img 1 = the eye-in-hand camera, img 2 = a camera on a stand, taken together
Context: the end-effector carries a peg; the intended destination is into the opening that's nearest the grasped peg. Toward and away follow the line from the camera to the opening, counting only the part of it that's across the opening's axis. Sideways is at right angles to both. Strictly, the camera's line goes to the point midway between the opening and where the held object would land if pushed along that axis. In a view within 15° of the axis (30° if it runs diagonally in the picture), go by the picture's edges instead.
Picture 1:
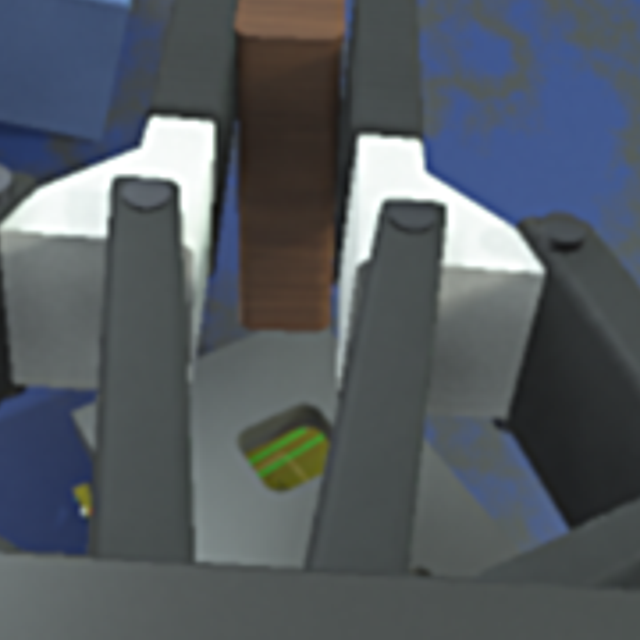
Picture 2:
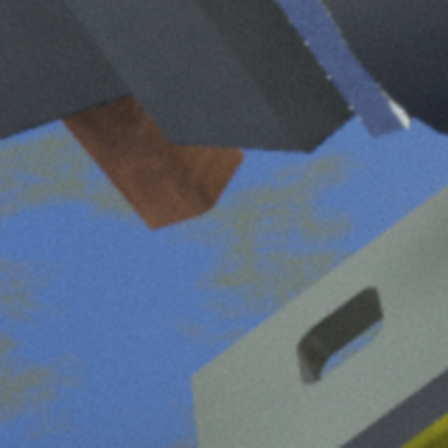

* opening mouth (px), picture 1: (293, 446)
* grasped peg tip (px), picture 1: (286, 299)
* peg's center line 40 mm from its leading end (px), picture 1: (290, 67)
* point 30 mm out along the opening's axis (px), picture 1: (281, 304)
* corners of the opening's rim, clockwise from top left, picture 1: (229, 435), (310, 398), (357, 457), (273, 498)
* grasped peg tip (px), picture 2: (197, 191)
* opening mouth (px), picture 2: (339, 335)
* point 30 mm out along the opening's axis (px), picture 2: (201, 190)
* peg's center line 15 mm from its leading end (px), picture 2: (130, 109)
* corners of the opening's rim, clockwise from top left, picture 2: (294, 339), (376, 279), (386, 331), (303, 392)
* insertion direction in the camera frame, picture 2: [0.60, 0.62, 0.51]
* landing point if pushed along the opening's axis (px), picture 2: (333, 335)
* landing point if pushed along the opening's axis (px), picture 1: (297, 438)

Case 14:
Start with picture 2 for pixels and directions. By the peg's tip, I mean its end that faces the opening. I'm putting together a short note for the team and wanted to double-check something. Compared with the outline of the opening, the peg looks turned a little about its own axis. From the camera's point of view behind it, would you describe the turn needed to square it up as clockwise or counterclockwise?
Counterclockwise

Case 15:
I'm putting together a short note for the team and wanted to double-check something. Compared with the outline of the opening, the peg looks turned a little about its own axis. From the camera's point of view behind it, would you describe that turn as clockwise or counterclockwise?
Clockwise

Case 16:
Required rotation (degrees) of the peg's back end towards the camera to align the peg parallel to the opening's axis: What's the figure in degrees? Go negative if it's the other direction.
2

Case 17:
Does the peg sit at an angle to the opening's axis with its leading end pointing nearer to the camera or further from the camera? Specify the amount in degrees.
nearer, 2 degrees

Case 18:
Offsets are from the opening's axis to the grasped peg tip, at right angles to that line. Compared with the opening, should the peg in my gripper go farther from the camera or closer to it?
It should go closer to the camera.

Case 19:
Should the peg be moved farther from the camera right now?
No

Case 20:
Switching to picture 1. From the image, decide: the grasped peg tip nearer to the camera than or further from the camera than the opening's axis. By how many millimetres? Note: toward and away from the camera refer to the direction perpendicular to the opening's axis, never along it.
further, 1.5 mm
